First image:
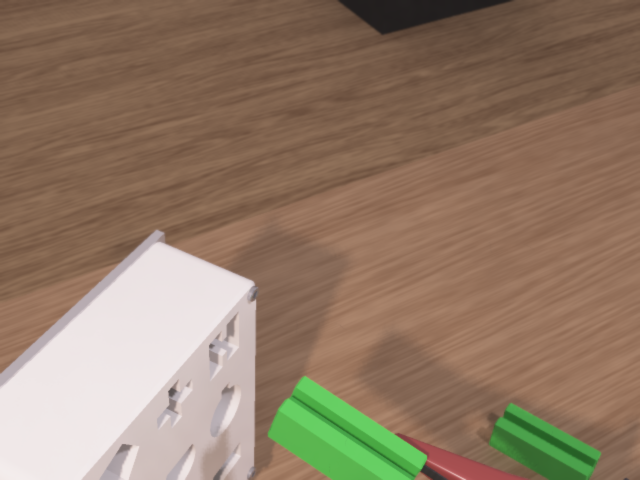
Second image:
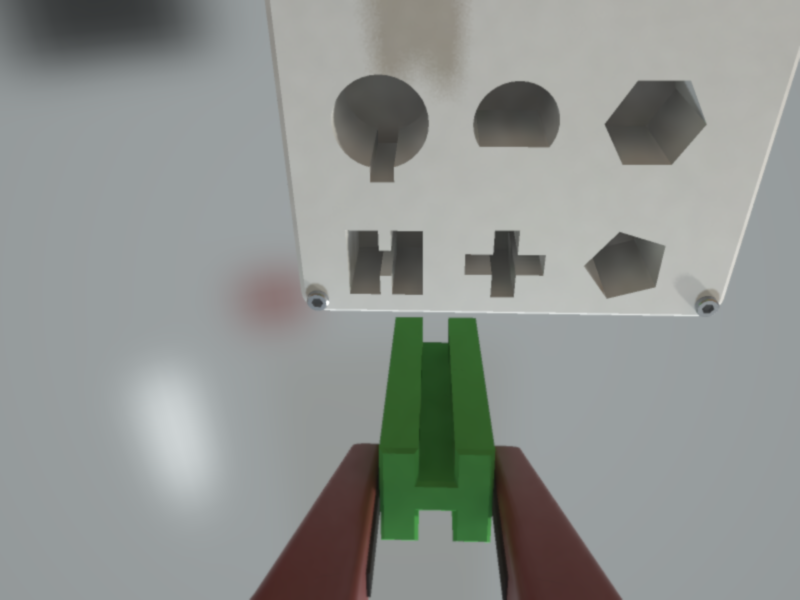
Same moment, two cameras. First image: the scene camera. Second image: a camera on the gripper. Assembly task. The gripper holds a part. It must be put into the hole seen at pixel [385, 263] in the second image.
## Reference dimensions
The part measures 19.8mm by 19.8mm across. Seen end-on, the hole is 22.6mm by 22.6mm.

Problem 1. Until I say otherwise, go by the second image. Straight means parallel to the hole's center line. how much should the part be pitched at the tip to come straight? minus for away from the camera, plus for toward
+13.5°

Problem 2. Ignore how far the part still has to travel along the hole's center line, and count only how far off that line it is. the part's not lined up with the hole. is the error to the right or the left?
to the right

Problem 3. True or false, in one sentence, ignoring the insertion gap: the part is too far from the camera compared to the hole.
True, it is too far from the camera.

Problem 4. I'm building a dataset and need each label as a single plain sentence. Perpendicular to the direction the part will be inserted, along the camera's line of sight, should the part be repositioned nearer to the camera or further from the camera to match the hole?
It should be repositioned nearer to the camera.

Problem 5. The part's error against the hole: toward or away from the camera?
Away
